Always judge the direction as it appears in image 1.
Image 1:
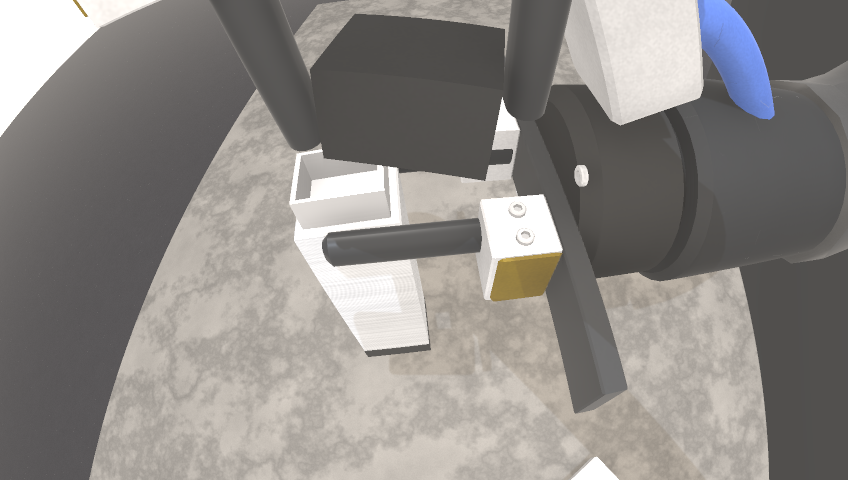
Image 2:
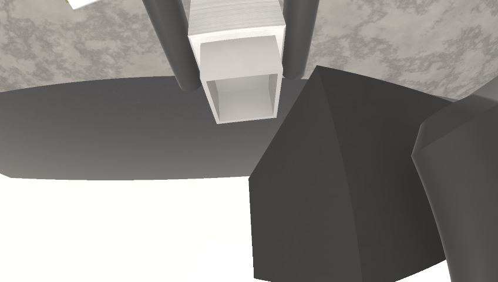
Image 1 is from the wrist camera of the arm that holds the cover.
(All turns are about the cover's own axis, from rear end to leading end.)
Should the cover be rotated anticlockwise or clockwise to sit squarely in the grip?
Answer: anticlockwise

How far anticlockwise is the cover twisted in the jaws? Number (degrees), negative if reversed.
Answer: -14.9

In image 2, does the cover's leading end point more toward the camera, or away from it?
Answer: away
